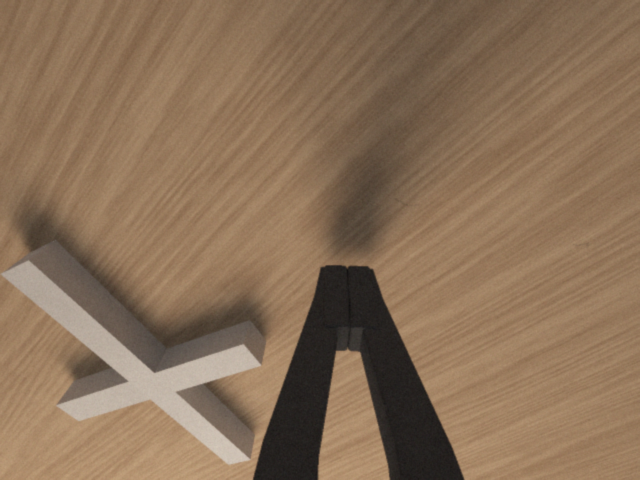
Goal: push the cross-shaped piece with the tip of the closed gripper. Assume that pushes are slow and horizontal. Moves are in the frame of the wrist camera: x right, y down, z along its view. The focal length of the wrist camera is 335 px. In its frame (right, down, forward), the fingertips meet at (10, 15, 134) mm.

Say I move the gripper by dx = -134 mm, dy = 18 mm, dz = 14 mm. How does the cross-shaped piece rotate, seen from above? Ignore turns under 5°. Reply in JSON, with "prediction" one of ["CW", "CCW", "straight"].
{"prediction": "CCW"}

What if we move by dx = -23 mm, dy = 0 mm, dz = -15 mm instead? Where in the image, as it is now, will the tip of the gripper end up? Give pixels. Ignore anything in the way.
(283, 282)
